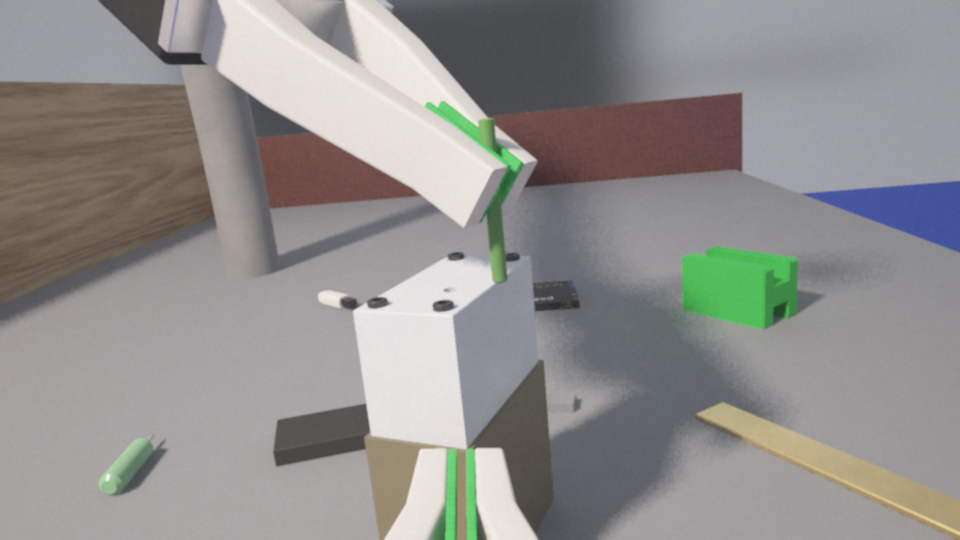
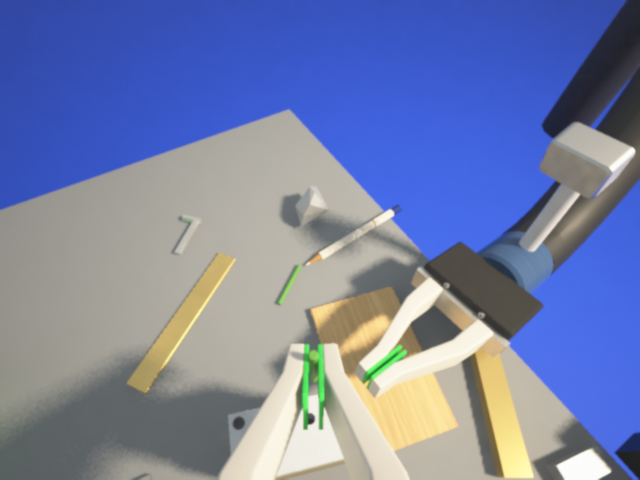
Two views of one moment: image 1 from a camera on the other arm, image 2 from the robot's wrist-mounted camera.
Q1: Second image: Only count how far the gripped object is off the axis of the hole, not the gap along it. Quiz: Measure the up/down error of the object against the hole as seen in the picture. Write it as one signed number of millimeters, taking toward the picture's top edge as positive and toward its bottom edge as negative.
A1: +20 mm
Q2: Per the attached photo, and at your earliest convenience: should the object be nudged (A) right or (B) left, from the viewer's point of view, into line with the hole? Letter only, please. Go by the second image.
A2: B
